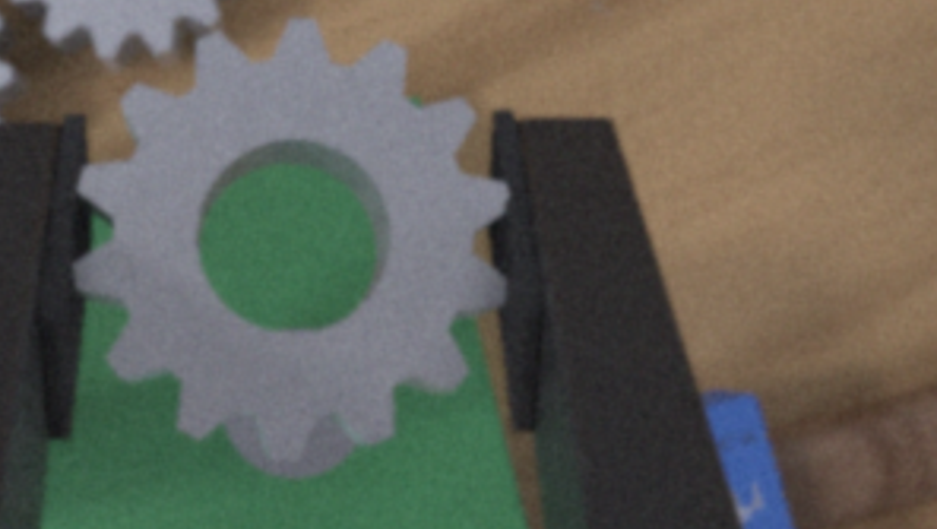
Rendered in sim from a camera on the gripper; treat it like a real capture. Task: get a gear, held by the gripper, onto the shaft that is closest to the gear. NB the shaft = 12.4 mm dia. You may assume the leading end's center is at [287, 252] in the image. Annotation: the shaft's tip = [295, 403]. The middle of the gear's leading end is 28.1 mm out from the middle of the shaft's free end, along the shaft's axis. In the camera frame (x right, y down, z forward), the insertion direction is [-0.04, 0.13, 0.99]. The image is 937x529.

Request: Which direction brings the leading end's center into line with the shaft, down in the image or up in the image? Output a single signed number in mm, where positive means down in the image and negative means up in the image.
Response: +11.7

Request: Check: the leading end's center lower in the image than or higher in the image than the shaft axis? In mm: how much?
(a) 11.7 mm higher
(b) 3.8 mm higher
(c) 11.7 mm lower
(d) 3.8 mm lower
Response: a

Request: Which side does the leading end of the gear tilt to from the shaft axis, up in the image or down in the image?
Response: down

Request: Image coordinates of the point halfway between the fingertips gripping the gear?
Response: [290, 168]

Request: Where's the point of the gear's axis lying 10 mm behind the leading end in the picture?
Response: [292, 240]

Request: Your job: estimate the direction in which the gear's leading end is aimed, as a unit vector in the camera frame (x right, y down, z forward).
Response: [-0.08, 0.17, 0.98]

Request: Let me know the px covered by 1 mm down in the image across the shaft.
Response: 12.1

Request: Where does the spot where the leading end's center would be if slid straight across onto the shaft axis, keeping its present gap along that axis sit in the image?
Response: [291, 415]

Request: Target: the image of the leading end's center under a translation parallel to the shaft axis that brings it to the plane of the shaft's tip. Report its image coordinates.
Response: [292, 263]

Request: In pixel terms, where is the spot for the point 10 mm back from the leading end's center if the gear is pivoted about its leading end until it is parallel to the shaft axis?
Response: [285, 247]
